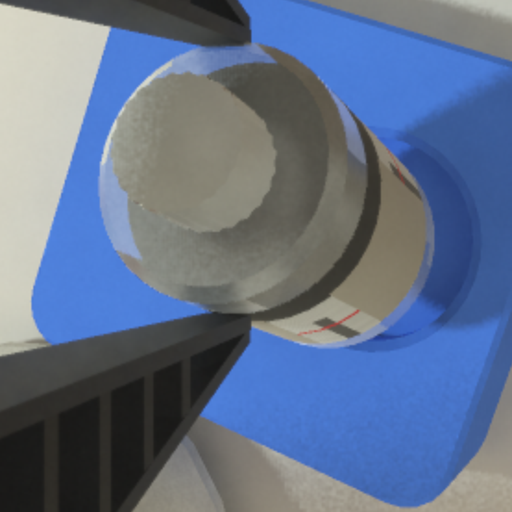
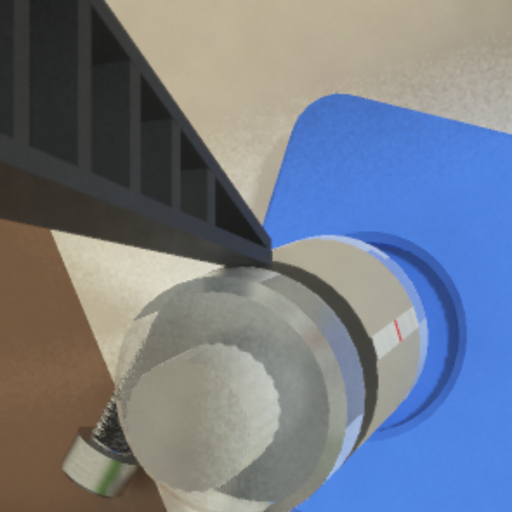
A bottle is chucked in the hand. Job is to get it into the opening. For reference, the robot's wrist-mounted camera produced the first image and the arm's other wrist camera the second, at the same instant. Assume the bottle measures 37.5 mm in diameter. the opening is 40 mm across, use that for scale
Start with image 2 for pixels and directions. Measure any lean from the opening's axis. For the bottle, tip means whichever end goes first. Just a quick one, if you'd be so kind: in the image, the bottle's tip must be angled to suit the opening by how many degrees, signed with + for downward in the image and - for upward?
+14°
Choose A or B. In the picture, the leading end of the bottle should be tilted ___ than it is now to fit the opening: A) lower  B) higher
A
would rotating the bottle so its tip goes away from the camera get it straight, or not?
no
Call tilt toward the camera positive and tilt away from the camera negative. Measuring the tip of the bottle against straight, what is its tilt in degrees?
-3°
